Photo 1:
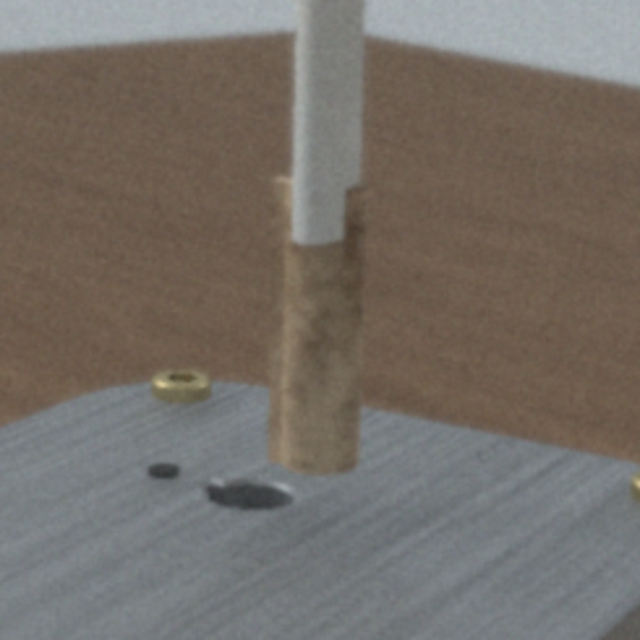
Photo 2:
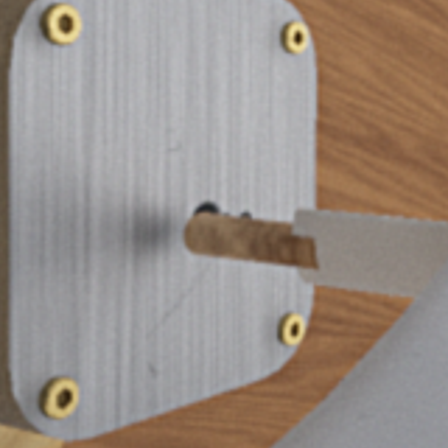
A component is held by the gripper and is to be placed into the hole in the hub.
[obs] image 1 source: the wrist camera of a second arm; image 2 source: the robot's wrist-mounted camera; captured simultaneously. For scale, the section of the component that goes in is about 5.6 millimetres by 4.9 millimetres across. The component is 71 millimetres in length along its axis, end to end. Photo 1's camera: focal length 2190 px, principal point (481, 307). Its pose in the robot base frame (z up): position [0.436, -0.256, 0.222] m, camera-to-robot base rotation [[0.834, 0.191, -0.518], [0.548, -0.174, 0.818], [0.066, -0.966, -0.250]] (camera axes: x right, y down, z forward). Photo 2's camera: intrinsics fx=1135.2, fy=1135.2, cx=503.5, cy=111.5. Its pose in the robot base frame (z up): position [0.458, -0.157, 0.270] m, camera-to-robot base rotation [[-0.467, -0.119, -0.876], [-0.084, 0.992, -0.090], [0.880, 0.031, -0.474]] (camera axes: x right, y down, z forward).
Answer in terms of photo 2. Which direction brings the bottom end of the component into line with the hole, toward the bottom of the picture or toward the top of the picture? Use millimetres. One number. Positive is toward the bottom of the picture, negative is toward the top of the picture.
-1.1
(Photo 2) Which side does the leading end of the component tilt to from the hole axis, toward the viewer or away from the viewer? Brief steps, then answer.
If it were straight, the component would be seen about 47° from end-on
It's seen about 49° from end-on
Its tail end leans 49 - 47 = 2° away from the viewer, so its leading end points toward the viewer
Final answer: toward
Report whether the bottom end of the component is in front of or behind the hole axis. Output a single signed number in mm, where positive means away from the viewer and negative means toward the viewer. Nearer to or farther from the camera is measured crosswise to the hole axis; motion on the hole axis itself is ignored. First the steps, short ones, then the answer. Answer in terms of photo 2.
Photo 2: leading end at (197, 233), hole at (207, 225)
Photo 1: leading end at (320, 464), hole at (251, 494)
Let g be the gap along the axis, d the offset away from photo 2's camera, and s the offset downward in photo 2
s ≈ 1.1 mm
In photo 2 it looks -1.0 mm out along the axis: 0.74 g + 0.67 d = -1.0
In photo 1 it looks 4.2 mm across the axis (right is positive): -0.76 d + 0.66 s = 4.2
Solving: g = 2.8 mm, d = -4.6 mm
Final answer: -4.6
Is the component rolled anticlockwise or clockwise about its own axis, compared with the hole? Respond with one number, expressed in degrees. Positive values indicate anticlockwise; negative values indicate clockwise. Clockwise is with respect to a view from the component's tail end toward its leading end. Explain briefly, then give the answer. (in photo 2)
Across its leading end, its midline runs from (194, 213) to (200, 253)
Matched to the hole, that would run from (197, 212) to (197, 254)
So it's rolled about 14° anticlockwise
Final answer: 14
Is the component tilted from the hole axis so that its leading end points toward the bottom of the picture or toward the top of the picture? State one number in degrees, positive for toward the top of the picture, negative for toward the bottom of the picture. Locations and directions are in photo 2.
0
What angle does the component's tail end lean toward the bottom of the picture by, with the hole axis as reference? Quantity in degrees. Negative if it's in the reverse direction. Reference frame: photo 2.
0
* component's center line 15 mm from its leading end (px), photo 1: (326, 227)
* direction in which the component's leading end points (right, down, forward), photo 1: [-0.04, 0.97, 0.23]
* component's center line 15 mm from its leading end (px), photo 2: (304, 246)
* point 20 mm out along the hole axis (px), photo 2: (344, 239)
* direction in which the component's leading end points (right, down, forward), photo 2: [-0.90, -0.04, 0.44]
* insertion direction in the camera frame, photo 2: [-0.88, -0.03, 0.47]
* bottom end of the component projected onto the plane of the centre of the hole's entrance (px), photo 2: (178, 231)
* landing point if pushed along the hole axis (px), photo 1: (318, 508)
